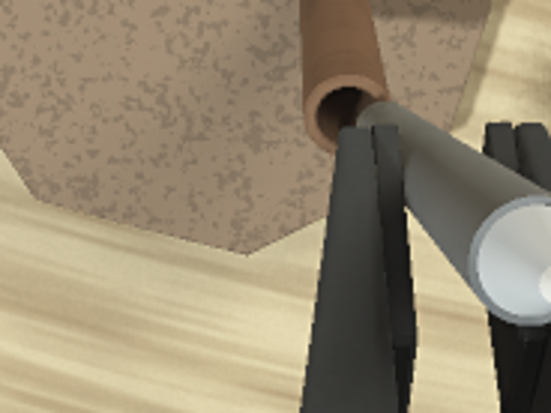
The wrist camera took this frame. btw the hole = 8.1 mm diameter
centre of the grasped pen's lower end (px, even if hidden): [384, 129]
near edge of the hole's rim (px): [343, 88]
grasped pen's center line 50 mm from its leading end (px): [437, 176]
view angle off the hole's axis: 22°
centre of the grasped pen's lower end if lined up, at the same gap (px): [349, 129]
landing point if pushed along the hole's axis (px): [382, 117]
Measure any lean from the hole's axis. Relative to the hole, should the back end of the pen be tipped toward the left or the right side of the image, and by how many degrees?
Toward the left side, 4 degrees
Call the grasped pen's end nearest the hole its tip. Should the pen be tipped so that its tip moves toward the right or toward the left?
Its tip should move toward the right.
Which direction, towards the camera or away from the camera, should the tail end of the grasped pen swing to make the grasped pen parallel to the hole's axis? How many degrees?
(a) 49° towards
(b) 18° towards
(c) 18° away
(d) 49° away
c
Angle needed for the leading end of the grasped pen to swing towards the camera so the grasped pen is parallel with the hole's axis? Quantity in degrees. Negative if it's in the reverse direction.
+18
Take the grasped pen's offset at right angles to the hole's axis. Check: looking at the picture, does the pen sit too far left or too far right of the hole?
Too far right
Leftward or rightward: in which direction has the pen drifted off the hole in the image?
Rightward
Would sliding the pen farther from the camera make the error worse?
Yes
